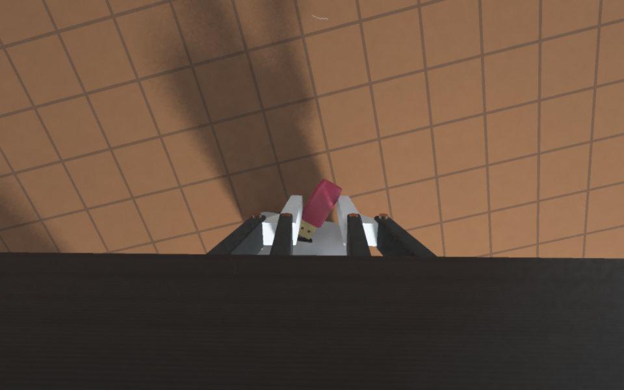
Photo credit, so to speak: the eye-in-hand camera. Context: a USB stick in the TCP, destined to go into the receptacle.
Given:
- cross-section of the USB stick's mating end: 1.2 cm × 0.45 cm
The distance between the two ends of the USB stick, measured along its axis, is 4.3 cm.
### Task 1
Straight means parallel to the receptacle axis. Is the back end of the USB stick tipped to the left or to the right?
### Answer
right
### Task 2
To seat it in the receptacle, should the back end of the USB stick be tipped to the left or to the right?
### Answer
left
